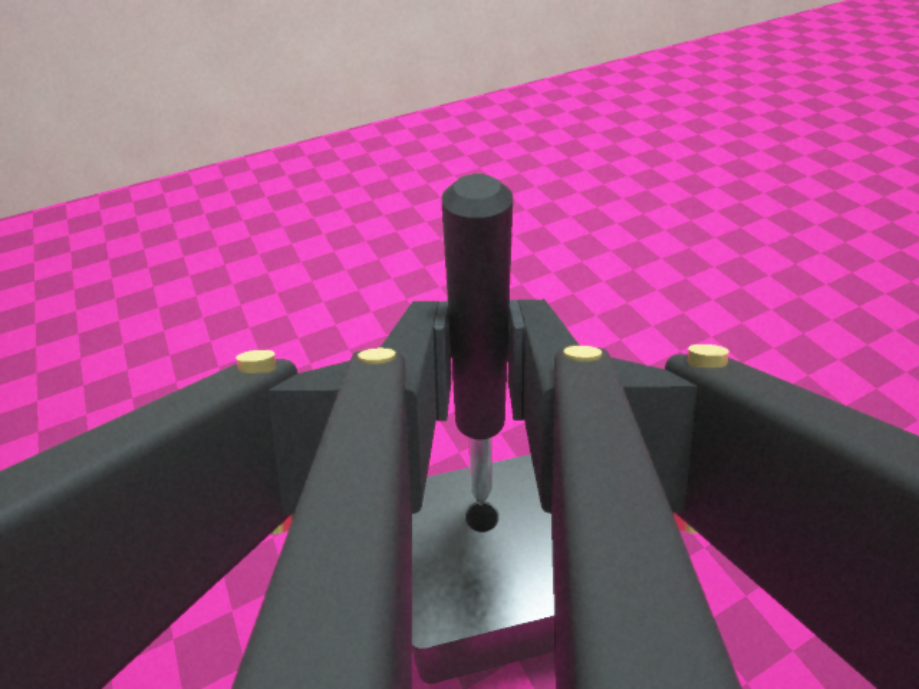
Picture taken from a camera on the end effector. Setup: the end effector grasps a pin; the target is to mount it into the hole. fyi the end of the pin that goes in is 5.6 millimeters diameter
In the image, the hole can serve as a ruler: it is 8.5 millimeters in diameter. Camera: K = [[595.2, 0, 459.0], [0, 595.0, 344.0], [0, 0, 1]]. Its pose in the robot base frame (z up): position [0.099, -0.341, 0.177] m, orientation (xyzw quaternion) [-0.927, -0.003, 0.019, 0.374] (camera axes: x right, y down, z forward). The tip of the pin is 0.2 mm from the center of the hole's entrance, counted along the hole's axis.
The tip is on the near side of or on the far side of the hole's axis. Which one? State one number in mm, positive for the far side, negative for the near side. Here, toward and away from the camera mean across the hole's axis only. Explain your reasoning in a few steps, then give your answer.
Tip at [481, 504], hole at [482, 516]
Gap along the axis ≈ 0.2 mm
Pushed straight in, it lands at [481, 504]
Its miss has a component of 11.6 px to the far side
Scale that way ≈ 3.35 px/mm
Offset = 11.6 / 3.35 = 3.5 mm
Answer: +3.5
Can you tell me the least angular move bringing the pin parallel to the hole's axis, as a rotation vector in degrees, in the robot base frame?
[0, 0, 0]
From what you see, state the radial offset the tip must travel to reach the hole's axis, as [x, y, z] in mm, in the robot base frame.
[0.2, -3.5, 0.0]
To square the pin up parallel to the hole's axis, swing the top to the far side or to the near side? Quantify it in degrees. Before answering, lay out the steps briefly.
If it were straight, the pin would be seen about 29° from end-on
It's seen about 29° from end-on
Its top leans 29 - 29 = 0°
Answer: 0°
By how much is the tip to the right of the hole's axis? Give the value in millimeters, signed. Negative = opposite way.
-0.2
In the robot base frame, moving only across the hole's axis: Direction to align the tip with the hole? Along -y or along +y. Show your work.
Move right ≈ 0.2 mm, along [1.00, 0.01, 0.00]
Move to the far side ≈ -3.5 mm, along [-0.01, 1.00, 0.00]
y: 0.2 × 0.01 + -3.5 × 1.0 = -3.5 mm
Answer: -y
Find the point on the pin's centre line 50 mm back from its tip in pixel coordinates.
[479, 387]
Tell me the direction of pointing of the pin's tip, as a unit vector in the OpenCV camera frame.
[0.03, 0.69, 0.72]
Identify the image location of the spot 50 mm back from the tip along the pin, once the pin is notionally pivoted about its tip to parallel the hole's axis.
[479, 387]
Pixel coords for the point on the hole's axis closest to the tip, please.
[482, 516]
